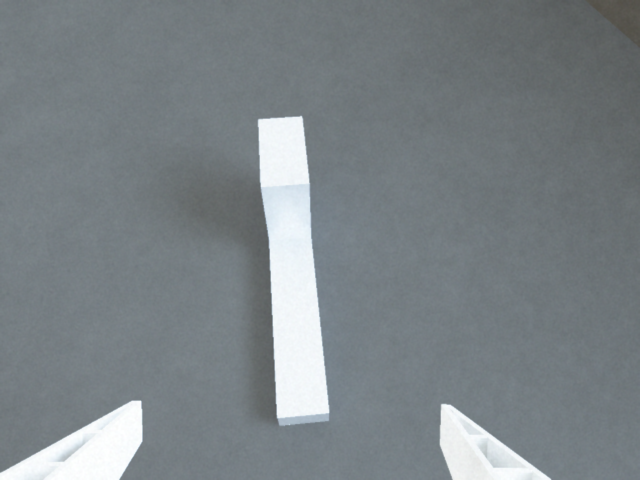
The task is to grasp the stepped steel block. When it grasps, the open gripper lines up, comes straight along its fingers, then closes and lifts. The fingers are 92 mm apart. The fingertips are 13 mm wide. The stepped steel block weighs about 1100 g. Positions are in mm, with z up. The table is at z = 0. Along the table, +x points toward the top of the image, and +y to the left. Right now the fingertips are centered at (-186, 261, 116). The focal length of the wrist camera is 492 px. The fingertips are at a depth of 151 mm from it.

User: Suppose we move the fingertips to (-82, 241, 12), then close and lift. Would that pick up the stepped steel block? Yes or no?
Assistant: No
